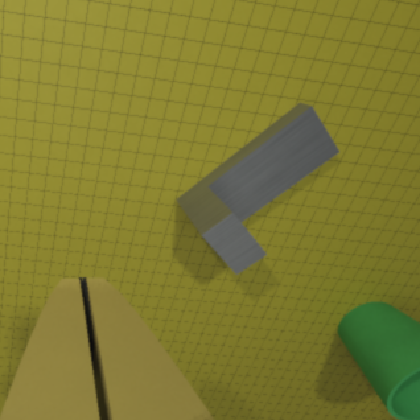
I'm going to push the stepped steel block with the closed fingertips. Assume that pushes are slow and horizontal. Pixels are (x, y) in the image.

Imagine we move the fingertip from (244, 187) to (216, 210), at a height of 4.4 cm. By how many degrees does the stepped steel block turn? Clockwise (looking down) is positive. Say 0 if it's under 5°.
-17
